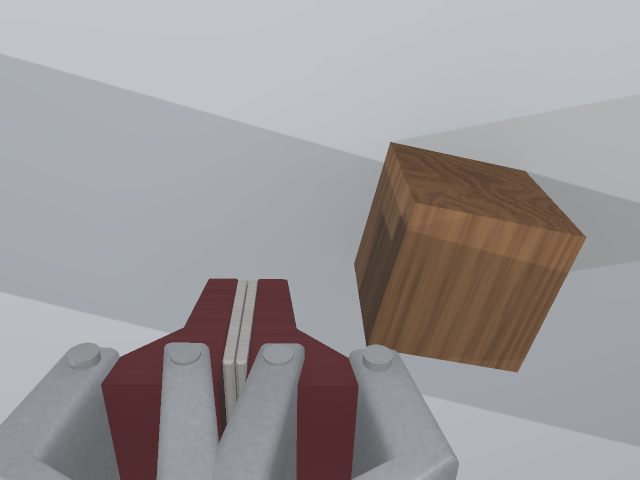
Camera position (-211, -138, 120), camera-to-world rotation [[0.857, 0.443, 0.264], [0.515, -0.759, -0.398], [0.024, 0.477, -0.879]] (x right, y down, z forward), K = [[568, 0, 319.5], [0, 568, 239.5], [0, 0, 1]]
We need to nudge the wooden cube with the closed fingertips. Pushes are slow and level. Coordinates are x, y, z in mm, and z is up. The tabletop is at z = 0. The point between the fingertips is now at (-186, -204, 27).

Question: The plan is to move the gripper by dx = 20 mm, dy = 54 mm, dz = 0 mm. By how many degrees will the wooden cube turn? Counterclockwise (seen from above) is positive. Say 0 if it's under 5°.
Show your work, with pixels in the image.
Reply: The push goes from (249, 322) to (499, 152).
In the image, it goes mostly right.
The center of mass is at (451, 252). Projected to the push's height, it's at (464, 280).
The push's line passes above the center of mass.
Pushing right, above the center of mass, turns it clockwise.
Answer: -27
